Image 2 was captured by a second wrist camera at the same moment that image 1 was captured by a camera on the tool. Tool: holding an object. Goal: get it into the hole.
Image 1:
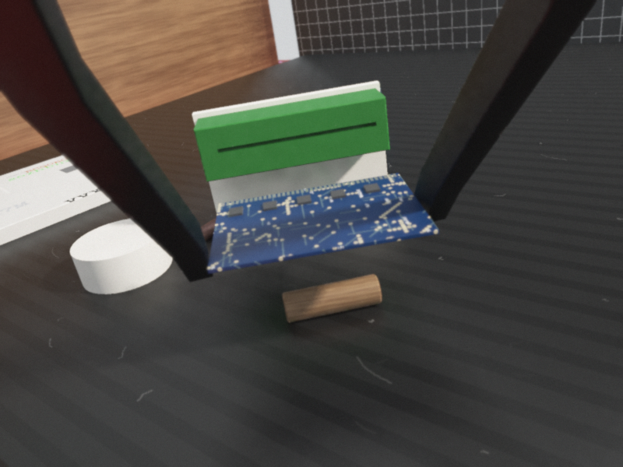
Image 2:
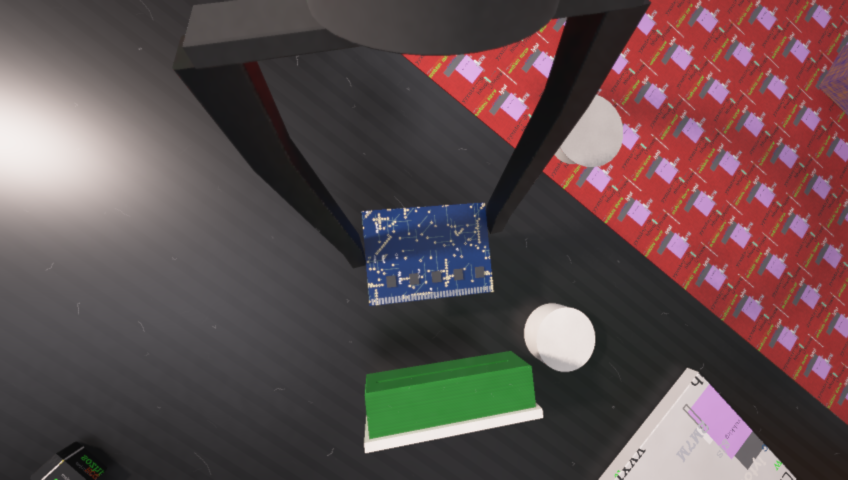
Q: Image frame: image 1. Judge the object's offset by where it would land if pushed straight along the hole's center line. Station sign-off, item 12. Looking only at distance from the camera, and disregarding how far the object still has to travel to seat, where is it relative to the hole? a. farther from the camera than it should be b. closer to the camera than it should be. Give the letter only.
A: a

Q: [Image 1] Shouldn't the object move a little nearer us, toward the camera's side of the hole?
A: Yes

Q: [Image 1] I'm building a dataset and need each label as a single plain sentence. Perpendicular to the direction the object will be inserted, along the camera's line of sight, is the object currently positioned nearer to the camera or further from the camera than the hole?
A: It is positioned further from the camera.
